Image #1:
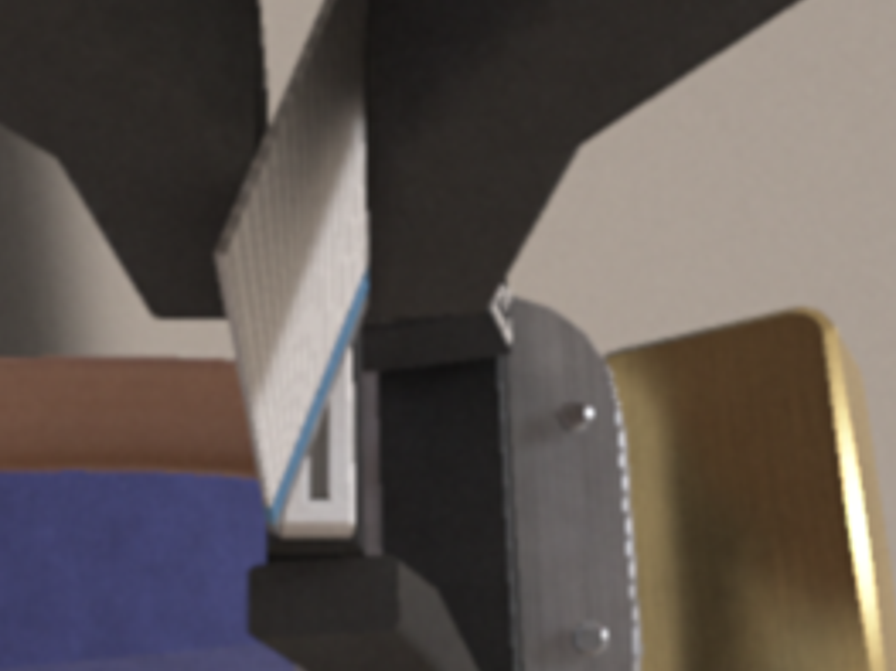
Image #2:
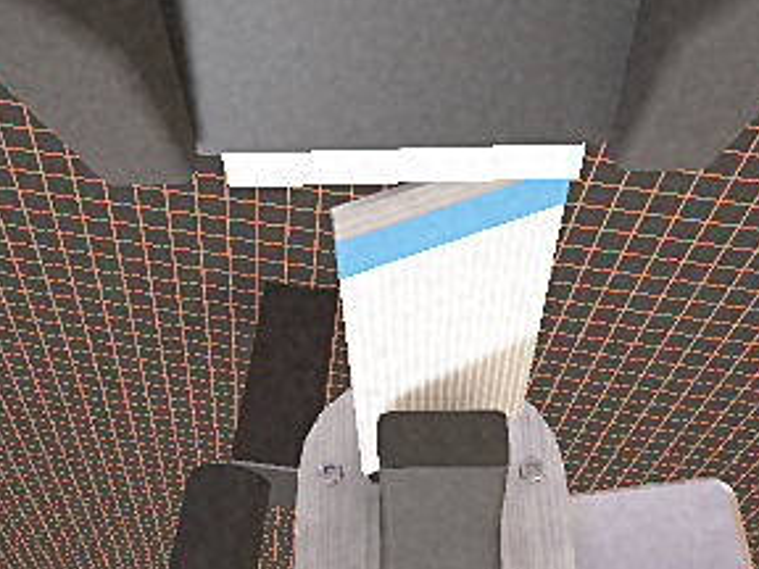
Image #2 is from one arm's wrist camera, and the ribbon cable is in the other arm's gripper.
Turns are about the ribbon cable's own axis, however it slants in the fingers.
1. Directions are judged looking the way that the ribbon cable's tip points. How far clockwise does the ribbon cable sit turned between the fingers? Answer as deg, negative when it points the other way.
+21

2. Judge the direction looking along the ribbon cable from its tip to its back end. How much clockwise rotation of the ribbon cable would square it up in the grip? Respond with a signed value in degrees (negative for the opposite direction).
+21
